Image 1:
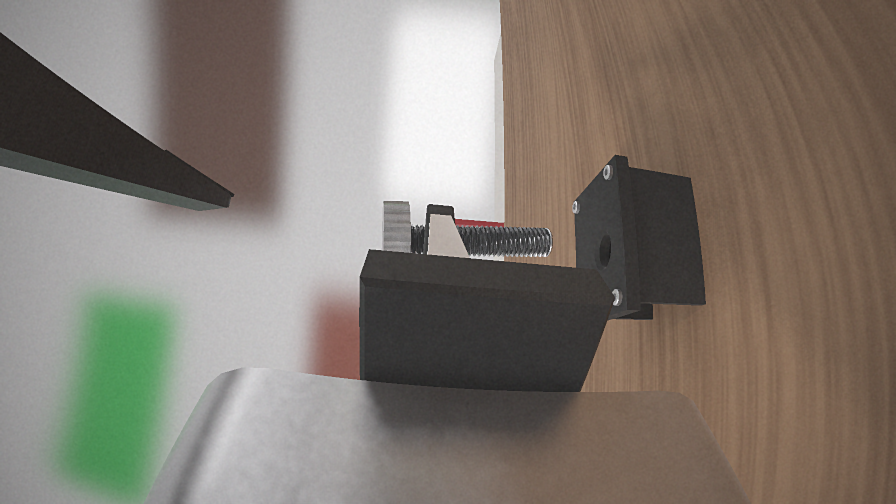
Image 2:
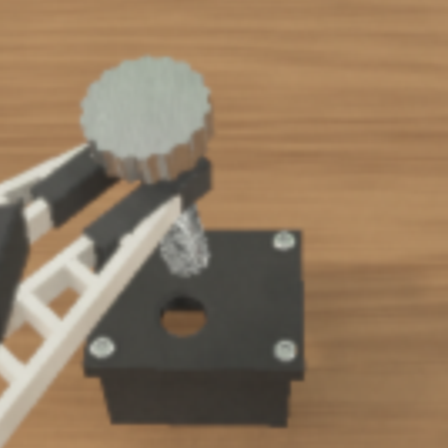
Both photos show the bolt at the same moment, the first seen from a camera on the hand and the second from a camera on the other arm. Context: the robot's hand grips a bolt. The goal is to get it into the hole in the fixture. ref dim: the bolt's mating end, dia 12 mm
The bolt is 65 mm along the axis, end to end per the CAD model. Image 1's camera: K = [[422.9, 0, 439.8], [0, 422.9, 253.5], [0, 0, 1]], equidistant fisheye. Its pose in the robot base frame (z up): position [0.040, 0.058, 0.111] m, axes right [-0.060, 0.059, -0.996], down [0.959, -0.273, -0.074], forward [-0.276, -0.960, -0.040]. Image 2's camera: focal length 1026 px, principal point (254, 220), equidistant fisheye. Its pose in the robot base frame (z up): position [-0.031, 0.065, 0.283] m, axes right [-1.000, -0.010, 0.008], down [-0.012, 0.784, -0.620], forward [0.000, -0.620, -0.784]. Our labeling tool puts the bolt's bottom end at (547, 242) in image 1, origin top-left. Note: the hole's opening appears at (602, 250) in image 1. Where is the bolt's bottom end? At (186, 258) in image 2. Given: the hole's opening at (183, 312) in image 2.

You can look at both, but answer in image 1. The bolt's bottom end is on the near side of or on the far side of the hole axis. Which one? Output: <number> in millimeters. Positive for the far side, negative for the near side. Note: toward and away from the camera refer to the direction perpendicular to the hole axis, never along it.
2.8
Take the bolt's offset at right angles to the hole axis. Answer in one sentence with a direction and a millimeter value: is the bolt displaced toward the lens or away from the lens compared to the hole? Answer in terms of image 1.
It is displaced 2.8 mm away from the lens.
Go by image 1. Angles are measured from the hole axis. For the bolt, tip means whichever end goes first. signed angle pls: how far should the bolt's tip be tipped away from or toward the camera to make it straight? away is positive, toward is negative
-7°
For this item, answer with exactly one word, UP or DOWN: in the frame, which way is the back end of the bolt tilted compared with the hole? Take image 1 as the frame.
DOWN
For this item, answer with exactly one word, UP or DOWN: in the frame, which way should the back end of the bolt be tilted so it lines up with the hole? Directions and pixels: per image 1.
UP
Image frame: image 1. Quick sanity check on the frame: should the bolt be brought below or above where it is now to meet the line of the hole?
Below
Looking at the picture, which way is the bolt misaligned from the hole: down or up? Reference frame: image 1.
Up
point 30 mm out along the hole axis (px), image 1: (532, 244)
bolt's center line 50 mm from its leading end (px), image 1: (422, 240)
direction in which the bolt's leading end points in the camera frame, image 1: [0.99, 0.01, 0.16]
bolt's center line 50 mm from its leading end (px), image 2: (155, 146)
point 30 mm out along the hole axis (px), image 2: (177, 249)
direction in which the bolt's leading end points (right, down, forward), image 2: [0.09, 0.54, 0.84]
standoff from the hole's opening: 23.2 mm
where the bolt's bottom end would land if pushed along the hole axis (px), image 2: (190, 306)
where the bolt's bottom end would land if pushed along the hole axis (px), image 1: (600, 246)
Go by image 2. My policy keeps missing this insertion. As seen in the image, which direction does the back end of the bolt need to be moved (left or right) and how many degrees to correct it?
Right, 6 degrees
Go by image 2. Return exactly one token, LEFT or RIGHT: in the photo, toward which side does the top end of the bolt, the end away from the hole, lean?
LEFT
